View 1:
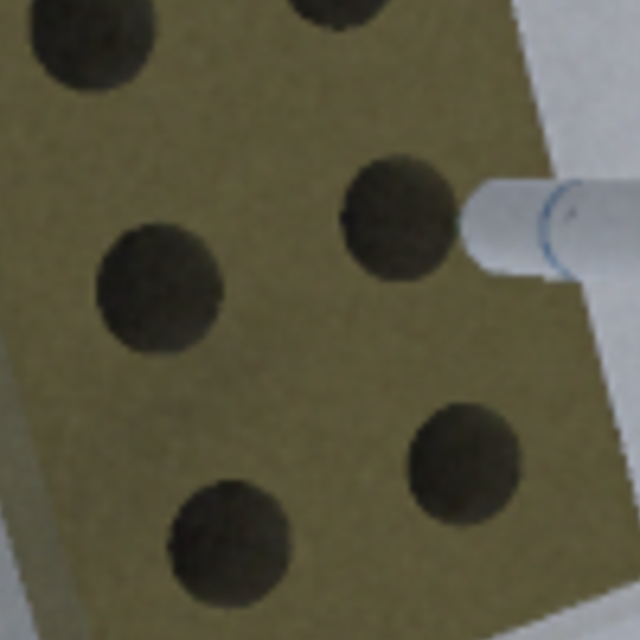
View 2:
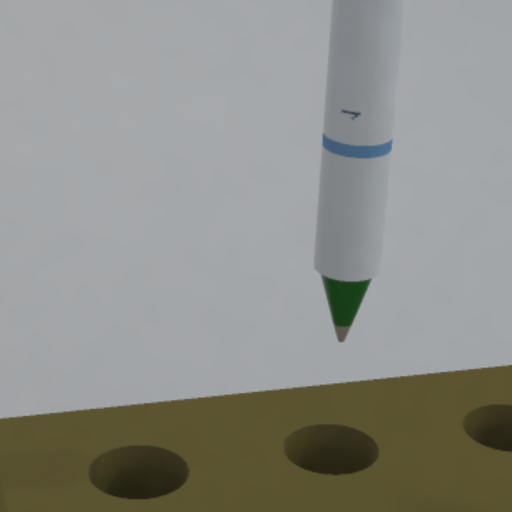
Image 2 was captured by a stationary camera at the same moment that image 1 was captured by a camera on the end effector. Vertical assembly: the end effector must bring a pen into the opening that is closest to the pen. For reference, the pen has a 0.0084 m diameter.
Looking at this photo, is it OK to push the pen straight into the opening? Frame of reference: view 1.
Yes. It's lined up and straight, so push it straight in.
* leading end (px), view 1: [458, 223]
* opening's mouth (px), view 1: [400, 218]
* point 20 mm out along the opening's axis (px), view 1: [481, 220]
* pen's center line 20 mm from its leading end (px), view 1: [551, 227]
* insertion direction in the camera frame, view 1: [-0.52, 0.08, 0.85]
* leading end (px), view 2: [341, 340]
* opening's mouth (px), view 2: [331, 448]
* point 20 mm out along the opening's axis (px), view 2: [340, 314]
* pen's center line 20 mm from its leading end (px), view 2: [352, 195]
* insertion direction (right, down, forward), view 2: [-0.06, 0.90, 0.44]
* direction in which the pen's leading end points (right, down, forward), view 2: [-0.07, 0.90, 0.44]
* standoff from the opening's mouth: 0.0168 m
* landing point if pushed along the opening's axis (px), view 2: [333, 452]
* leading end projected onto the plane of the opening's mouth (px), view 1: [391, 221]
